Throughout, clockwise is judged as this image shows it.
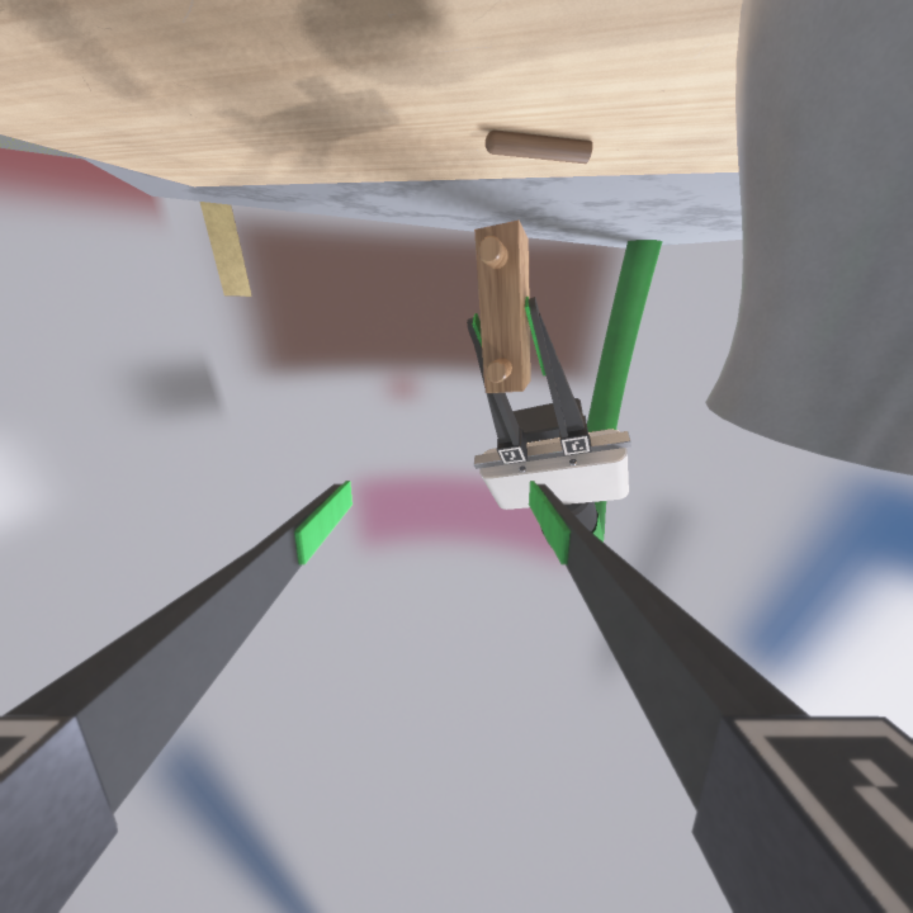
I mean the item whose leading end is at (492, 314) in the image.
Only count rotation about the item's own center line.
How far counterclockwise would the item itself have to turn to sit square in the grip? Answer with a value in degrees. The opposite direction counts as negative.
11
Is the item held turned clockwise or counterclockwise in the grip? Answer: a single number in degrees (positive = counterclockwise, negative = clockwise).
-11
